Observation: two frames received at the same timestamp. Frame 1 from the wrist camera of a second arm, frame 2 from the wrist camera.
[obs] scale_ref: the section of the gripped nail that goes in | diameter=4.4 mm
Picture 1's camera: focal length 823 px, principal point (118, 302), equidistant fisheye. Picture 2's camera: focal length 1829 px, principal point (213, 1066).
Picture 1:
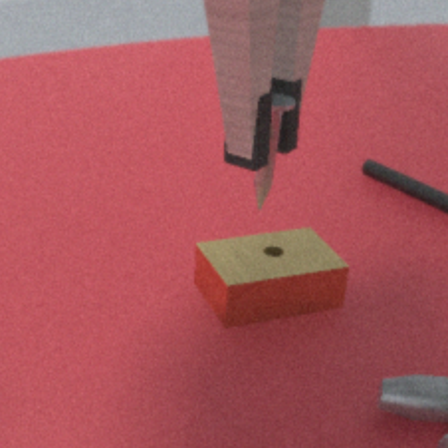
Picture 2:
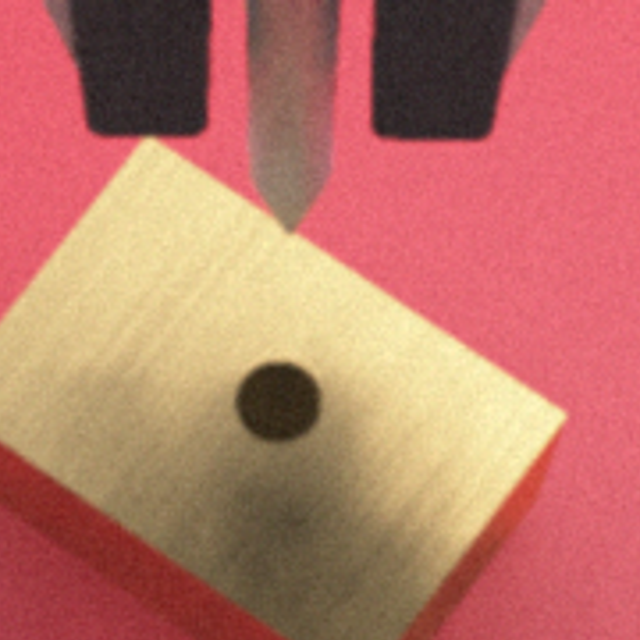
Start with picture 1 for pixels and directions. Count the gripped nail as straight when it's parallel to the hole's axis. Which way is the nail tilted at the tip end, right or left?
Left
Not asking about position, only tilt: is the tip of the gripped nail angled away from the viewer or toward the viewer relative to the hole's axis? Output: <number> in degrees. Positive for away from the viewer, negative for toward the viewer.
2.5
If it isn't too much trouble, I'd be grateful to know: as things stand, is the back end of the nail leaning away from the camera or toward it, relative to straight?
Toward
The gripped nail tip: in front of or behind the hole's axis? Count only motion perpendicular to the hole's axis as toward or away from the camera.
Behind
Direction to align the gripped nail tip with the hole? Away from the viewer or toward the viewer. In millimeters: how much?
Toward, 2.8 mm
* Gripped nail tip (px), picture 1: (259, 209)
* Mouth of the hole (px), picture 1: (273, 251)
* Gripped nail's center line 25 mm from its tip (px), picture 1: (272, 111)
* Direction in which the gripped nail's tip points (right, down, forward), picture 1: [-0.04, 0.82, 0.57]
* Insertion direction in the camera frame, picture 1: [0.02, 0.85, 0.53]
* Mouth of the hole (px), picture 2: (278, 401)
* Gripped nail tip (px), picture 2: (289, 230)
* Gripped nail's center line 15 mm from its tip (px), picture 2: (292, 69)
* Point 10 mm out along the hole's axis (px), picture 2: (280, 312)
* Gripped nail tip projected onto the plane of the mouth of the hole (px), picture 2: (286, 322)
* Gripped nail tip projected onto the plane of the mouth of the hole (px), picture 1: (256, 244)
